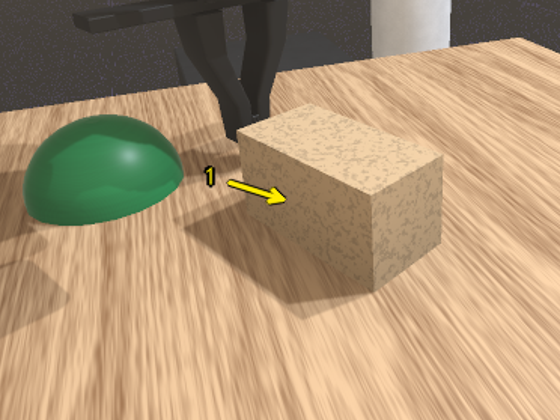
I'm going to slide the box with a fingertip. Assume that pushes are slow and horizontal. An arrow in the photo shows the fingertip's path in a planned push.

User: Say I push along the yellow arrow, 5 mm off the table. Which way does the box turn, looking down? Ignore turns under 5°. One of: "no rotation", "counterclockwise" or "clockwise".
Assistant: no rotation
